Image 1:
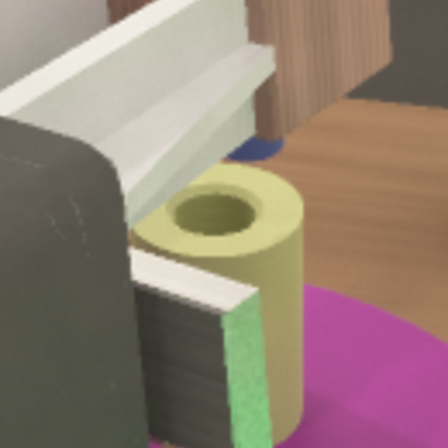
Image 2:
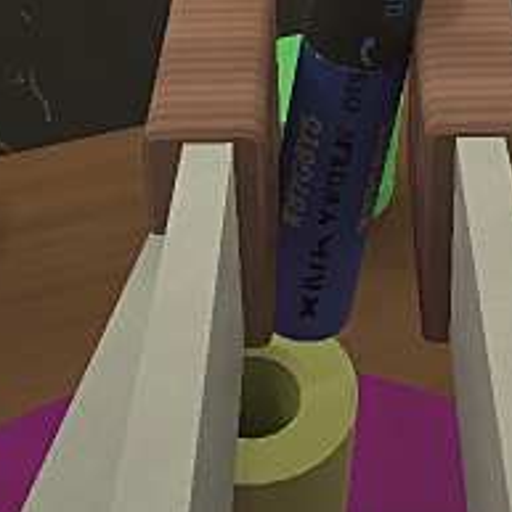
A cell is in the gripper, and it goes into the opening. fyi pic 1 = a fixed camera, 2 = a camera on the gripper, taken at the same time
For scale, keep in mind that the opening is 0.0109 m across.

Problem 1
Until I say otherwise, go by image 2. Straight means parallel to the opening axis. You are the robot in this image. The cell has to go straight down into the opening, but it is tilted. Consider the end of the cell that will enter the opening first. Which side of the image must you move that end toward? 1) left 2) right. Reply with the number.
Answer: 2
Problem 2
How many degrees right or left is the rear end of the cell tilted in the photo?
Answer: 6° right.
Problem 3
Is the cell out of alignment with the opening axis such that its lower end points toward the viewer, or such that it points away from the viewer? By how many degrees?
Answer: 0 deg
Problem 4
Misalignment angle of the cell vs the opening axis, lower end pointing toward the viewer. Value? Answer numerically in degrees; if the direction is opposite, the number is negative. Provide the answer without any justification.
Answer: 0
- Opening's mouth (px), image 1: [214, 209]
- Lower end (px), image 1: [243, 141]
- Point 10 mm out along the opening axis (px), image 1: [213, 144]
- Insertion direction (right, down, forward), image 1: [0.07, 0.84, 0.54]
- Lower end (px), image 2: [301, 305]
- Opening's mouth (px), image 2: [251, 389]
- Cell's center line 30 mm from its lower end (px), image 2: [350, 72]
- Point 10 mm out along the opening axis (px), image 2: [255, 320]
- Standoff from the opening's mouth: 12 mm
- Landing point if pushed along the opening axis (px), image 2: [295, 389]
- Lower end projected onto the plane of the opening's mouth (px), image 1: [244, 219]
